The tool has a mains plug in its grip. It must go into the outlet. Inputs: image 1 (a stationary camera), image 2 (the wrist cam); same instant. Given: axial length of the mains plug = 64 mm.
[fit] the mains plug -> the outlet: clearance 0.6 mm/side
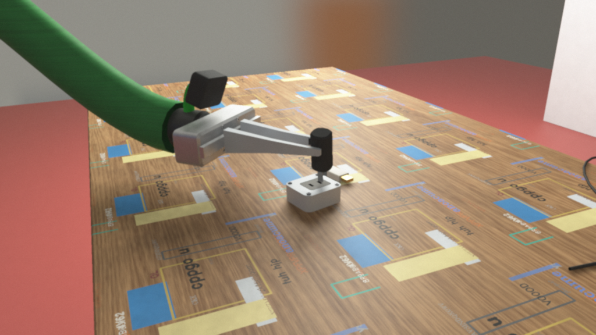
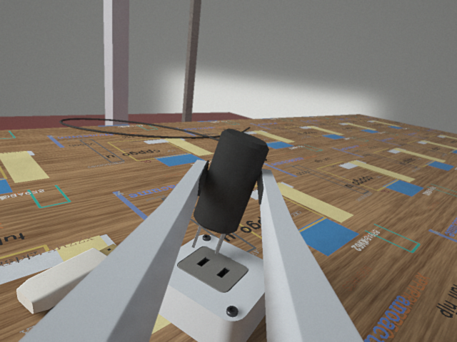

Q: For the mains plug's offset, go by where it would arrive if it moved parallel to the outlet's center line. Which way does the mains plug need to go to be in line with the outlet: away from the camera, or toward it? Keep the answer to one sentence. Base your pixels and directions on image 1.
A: It needs to go toward the camera.
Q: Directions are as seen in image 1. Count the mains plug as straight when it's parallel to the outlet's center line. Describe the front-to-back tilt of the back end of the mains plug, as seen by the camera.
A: Leaning toward the camera
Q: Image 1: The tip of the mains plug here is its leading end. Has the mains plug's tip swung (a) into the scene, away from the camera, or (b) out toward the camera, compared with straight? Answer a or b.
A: a
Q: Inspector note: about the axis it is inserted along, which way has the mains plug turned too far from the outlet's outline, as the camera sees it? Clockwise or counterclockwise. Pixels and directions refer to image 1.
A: counterclockwise
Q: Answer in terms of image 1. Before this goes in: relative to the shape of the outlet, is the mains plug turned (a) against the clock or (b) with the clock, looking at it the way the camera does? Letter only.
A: a
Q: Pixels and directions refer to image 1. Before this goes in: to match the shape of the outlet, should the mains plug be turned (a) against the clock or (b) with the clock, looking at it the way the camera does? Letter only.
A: b
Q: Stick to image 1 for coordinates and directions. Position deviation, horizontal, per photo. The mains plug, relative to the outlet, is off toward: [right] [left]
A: Right
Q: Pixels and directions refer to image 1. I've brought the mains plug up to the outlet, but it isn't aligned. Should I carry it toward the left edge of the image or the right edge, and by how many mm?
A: The left edge, 8.6 mm
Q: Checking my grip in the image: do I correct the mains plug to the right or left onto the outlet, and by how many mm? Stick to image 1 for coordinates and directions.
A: Left, 8.6 mm
